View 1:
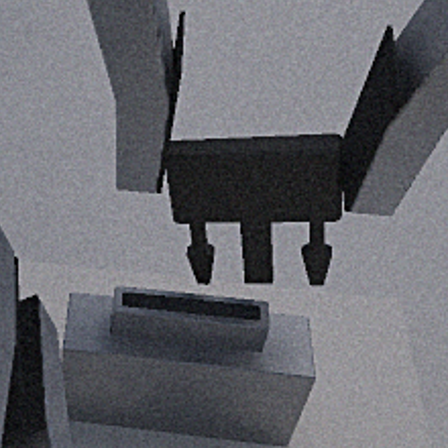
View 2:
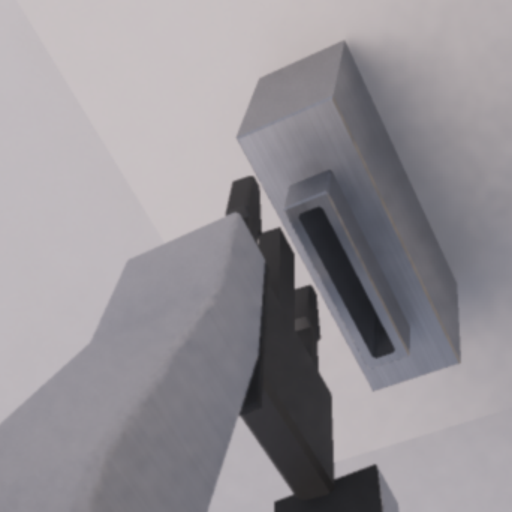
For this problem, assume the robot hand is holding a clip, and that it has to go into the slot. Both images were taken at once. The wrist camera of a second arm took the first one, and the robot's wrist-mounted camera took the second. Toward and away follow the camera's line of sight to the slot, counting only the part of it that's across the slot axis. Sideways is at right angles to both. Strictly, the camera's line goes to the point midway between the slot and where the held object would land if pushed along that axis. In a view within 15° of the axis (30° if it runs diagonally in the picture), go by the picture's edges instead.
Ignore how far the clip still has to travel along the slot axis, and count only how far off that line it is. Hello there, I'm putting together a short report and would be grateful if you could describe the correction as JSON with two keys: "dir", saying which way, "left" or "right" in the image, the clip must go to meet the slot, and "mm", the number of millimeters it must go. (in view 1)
{"dir": "left", "mm": 16.0}

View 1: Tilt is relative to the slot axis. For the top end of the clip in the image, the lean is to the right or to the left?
left

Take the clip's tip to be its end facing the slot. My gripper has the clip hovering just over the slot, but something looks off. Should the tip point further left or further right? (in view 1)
Further left.

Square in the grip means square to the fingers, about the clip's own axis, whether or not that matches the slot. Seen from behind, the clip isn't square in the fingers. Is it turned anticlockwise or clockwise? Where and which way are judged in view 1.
clockwise

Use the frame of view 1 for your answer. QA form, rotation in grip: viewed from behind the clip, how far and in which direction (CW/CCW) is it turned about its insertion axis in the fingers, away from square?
4° CW

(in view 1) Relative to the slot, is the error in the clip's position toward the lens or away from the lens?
Away from the lens

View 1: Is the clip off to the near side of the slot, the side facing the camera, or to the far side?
far

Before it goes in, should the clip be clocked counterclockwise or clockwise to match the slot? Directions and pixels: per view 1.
counterclockwise

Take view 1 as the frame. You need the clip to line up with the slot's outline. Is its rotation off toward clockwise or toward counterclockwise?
It's off toward clockwise.
